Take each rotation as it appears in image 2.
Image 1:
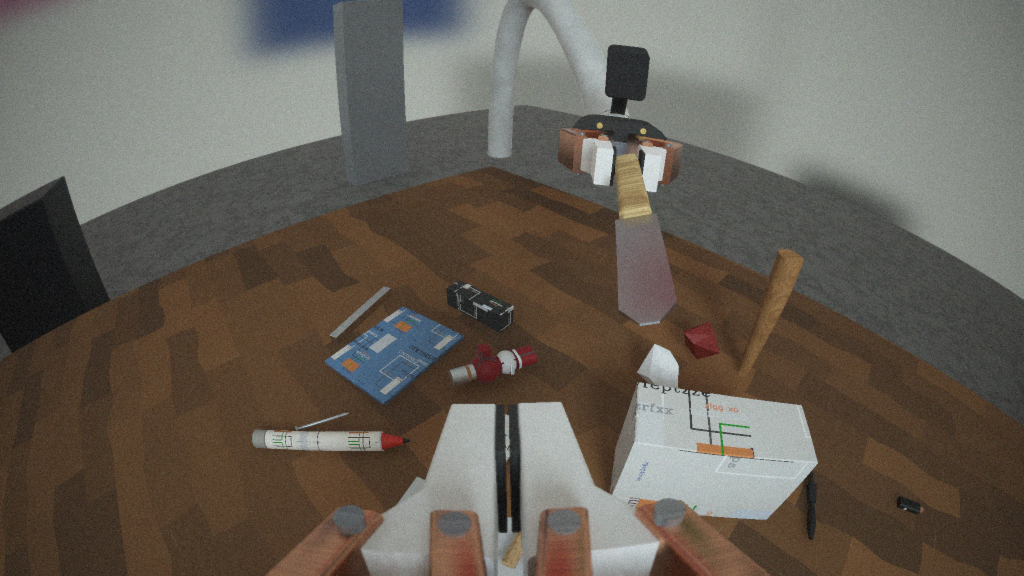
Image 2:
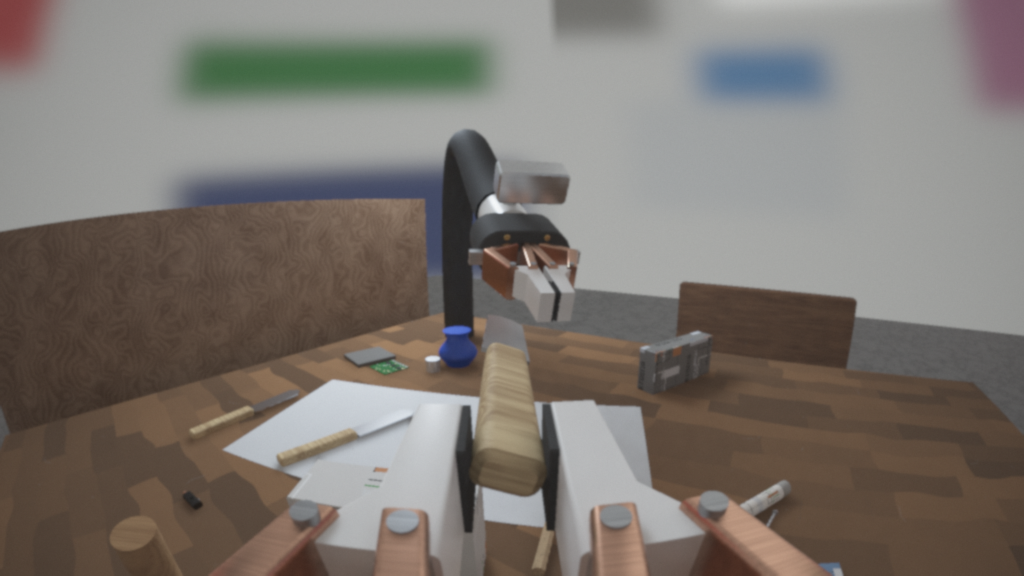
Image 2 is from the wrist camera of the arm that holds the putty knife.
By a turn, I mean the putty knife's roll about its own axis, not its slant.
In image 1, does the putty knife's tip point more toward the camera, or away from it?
Toward
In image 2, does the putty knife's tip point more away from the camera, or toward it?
Away
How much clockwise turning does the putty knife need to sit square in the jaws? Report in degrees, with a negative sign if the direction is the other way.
-19
